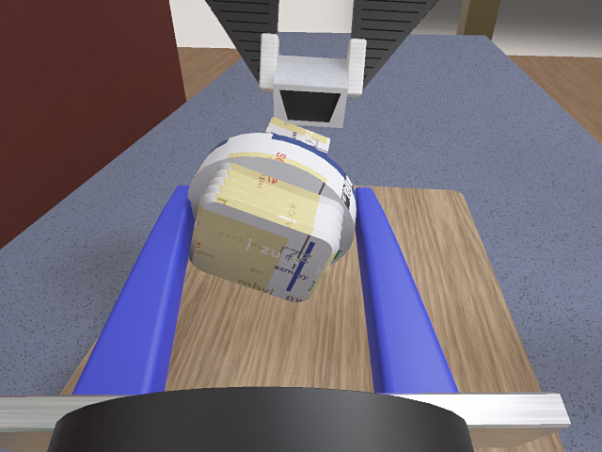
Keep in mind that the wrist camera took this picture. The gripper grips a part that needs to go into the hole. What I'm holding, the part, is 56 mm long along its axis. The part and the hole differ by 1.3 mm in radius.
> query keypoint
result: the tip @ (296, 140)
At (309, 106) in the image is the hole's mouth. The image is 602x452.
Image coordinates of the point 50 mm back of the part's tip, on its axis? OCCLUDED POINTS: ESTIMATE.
(264, 239)
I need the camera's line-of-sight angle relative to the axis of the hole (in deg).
32°
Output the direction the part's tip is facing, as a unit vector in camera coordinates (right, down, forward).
[0.16, -0.66, 0.73]
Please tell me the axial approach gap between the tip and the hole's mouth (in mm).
29 mm
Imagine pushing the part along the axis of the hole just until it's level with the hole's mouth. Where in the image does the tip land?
(301, 95)
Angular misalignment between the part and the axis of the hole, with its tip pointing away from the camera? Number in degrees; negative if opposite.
+6
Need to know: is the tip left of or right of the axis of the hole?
Left
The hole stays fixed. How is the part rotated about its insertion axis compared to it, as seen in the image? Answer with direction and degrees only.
clockwise 16 degrees
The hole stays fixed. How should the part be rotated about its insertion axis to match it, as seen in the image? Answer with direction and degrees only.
counterclockwise 16 degrees
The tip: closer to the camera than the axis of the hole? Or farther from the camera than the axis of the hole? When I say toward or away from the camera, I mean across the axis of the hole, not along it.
Closer
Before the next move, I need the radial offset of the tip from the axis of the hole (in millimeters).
6 mm
